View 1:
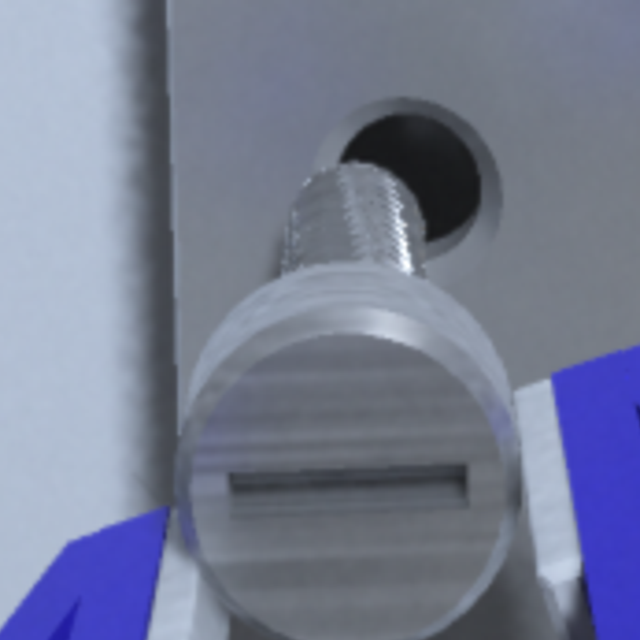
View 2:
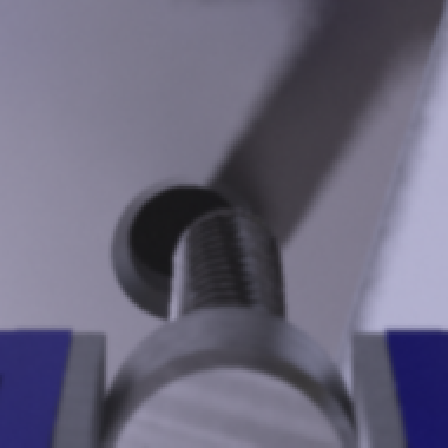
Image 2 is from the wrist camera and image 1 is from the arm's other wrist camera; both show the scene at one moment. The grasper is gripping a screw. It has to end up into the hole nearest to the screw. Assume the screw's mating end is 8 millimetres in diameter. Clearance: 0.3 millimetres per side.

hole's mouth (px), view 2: [186, 248]
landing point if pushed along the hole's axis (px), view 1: [359, 214]
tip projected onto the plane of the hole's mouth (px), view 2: [225, 243]
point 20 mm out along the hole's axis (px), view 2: [210, 399]

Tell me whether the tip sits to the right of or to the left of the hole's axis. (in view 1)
left

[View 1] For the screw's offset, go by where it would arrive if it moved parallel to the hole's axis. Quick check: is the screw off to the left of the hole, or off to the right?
It's off to the left.
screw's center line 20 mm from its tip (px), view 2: [228, 399]
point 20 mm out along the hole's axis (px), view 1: [365, 337]
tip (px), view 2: [228, 258]

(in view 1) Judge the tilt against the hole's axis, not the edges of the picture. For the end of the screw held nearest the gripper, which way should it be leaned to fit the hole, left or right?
left

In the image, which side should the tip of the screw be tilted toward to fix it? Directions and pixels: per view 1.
Right
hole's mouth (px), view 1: [405, 195]
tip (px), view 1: [354, 228]

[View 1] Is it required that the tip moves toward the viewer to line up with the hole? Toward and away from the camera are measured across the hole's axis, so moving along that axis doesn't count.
yes

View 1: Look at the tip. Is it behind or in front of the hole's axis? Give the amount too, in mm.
behind, 1.9 mm
